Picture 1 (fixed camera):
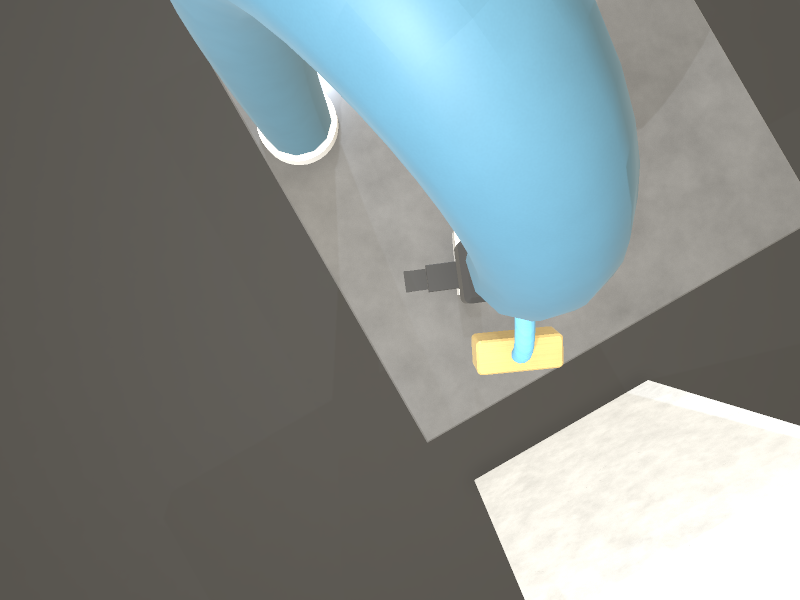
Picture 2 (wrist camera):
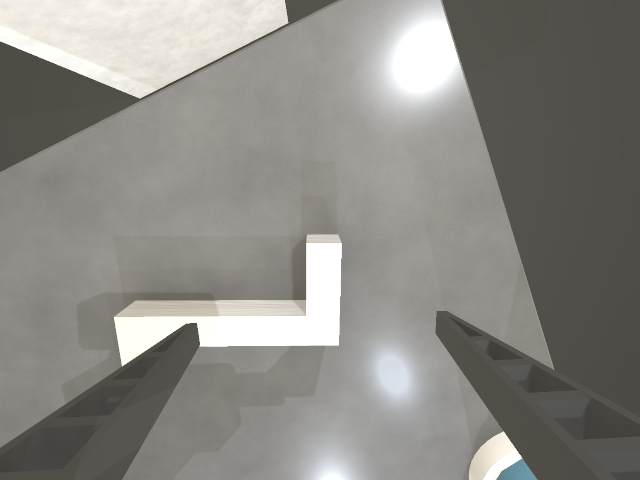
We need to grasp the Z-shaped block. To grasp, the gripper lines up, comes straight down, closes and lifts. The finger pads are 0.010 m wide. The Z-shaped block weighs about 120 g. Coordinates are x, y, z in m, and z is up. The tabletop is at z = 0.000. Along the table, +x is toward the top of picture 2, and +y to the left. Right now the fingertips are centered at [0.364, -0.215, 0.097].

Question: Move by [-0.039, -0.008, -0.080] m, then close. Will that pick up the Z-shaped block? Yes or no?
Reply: No
